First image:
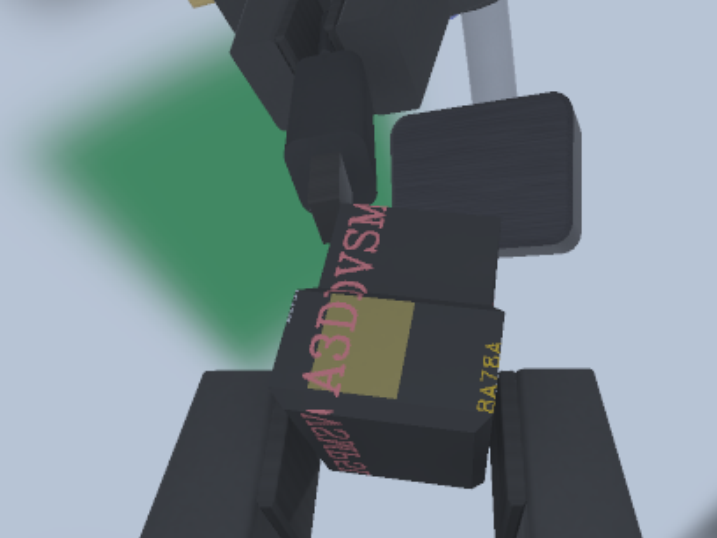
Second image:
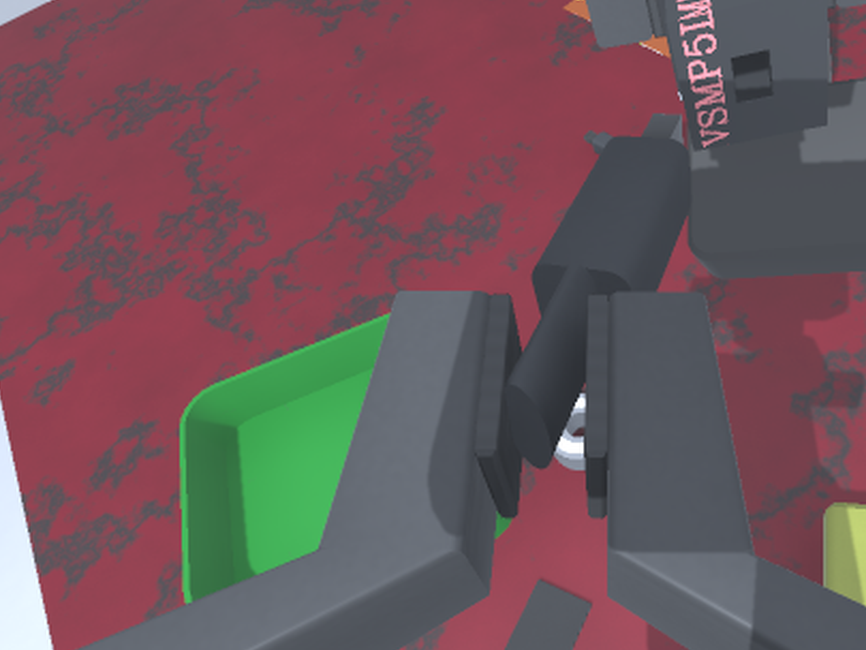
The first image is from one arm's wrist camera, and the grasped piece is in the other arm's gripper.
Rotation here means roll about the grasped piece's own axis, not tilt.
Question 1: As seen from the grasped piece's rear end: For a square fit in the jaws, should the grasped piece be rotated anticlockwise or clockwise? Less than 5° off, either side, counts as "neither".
Clockwise

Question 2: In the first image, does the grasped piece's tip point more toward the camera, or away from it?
Toward

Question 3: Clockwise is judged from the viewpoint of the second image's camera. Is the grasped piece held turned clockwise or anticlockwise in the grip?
Anticlockwise

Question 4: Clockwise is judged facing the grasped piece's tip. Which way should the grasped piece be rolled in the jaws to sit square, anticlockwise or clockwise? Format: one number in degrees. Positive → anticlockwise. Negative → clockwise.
+7
